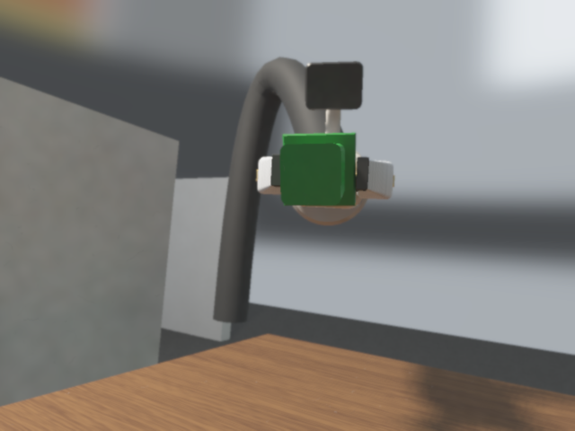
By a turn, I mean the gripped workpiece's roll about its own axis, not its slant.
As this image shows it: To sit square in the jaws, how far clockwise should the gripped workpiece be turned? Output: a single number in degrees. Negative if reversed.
2.6
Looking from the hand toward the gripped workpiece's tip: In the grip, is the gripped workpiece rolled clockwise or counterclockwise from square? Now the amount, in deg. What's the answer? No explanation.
Clockwise, 2.6°
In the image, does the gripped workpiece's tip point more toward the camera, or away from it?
Toward
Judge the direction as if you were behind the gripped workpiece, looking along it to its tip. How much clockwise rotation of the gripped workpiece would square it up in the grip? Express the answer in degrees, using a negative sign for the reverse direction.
-2.6
